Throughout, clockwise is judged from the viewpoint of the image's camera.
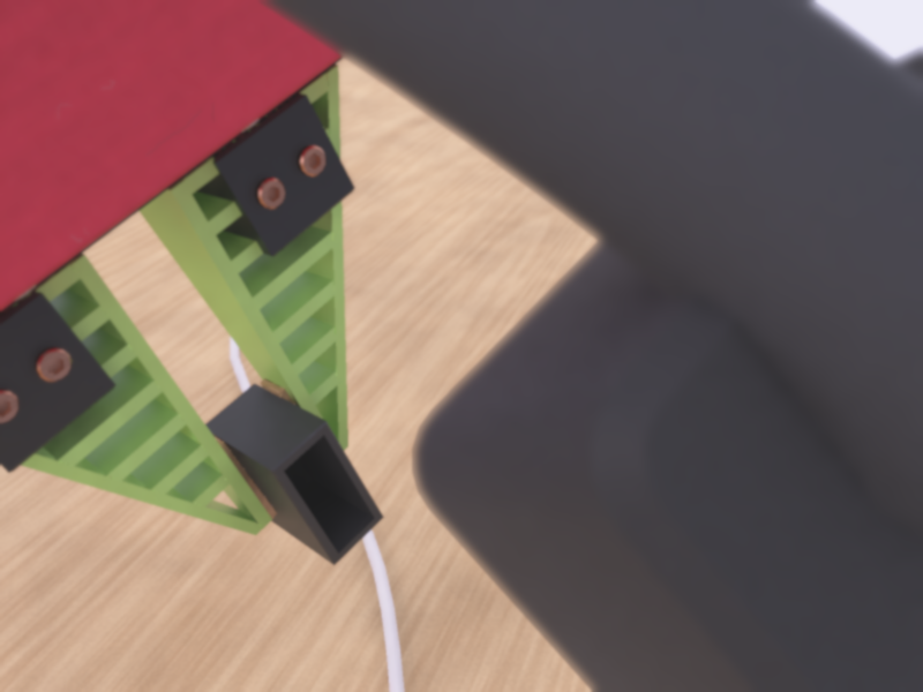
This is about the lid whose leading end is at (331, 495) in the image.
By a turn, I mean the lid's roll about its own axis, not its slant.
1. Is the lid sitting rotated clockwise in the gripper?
yes
